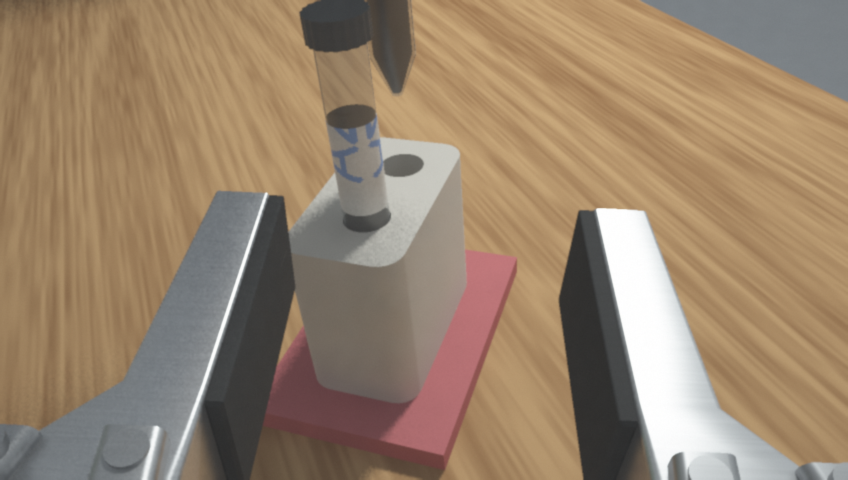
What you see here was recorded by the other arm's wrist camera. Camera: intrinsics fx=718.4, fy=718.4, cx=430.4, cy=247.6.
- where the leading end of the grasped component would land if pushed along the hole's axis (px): (404, 162)
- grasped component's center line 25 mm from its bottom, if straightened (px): (388, 11)
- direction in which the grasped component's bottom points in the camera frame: [0.07, 0.78, 0.62]
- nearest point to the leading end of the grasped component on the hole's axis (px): (394, 96)
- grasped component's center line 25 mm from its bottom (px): (388, 11)
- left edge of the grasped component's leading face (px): (391, 94)
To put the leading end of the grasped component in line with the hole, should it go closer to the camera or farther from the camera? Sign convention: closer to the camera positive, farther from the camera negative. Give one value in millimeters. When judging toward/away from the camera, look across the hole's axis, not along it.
1
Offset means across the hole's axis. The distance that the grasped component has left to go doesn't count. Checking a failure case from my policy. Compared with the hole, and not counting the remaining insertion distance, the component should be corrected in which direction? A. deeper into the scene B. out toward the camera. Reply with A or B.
B
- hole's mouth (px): (401, 165)
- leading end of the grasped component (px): (397, 93)
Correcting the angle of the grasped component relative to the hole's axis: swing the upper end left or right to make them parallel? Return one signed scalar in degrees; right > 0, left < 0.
0
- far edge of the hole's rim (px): (400, 154)
